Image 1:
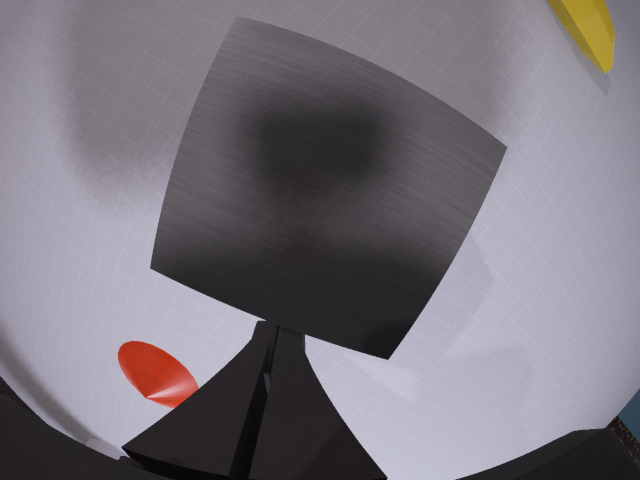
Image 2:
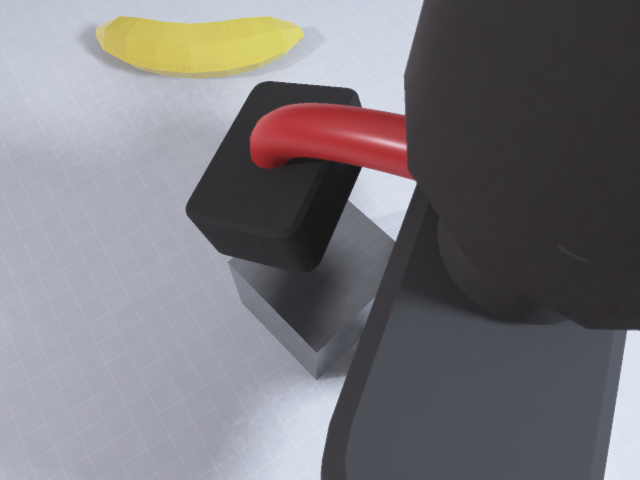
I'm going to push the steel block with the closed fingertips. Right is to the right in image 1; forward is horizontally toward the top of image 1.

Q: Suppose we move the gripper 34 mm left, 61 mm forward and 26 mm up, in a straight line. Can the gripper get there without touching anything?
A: No.

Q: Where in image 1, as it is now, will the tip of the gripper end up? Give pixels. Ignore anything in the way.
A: (125, 186)
